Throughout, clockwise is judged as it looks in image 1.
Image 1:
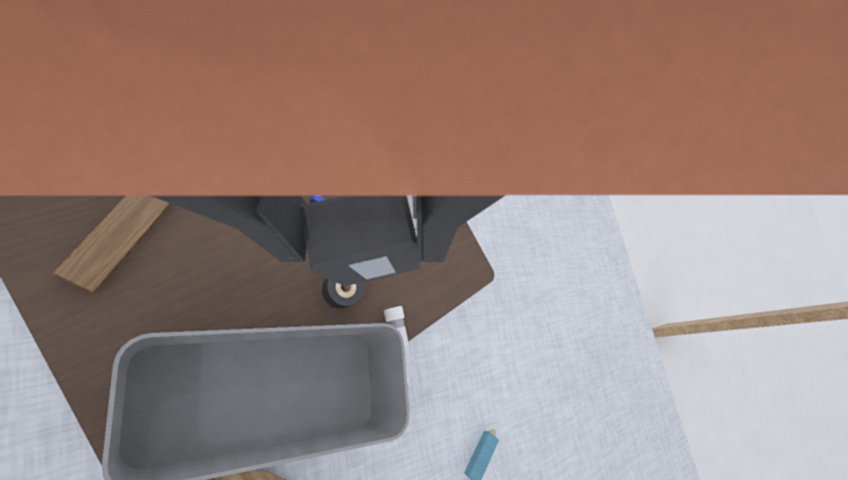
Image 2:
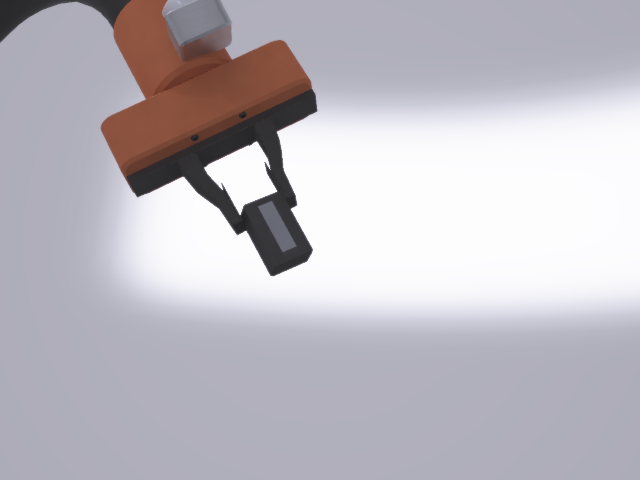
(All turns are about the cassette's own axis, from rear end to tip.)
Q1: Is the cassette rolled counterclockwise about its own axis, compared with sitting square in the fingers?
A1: Yes
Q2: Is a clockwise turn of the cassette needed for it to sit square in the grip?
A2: Yes
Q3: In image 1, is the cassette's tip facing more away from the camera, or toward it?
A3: Away
